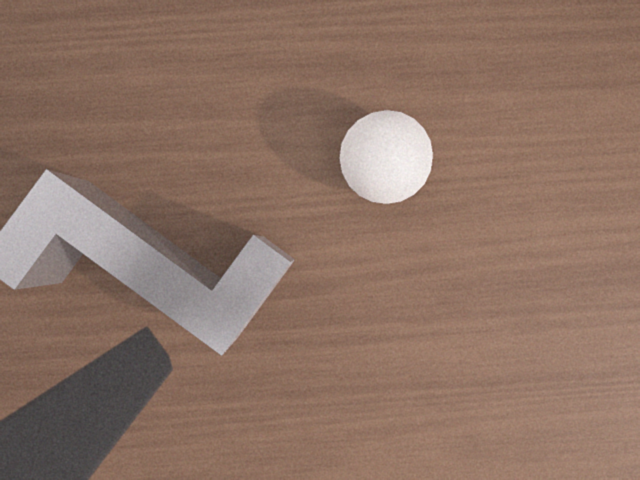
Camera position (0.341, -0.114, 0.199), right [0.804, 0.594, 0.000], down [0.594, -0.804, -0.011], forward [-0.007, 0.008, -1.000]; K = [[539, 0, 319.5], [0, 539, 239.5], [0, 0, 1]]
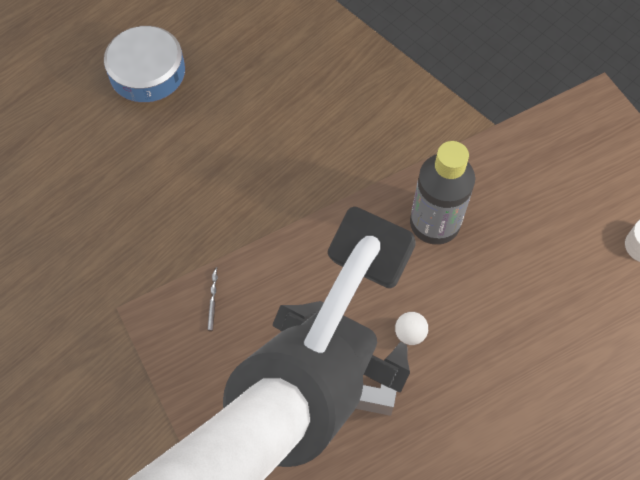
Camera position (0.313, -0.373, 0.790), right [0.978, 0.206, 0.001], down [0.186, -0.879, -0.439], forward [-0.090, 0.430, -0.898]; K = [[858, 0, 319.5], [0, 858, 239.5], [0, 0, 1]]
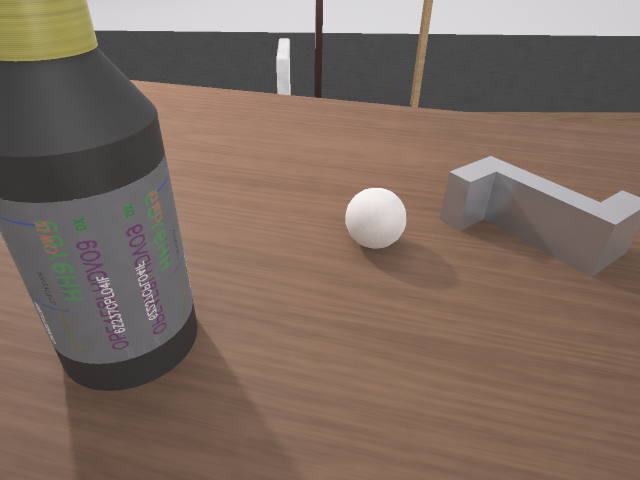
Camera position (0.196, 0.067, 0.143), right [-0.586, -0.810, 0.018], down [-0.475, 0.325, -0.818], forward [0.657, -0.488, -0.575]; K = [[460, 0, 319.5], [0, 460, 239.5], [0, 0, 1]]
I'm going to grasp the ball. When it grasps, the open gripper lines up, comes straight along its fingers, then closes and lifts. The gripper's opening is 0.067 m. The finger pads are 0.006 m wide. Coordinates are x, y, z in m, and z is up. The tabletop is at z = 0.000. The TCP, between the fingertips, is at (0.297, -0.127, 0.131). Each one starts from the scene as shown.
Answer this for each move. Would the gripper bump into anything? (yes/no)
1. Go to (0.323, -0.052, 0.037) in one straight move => no
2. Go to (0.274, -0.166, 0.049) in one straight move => no
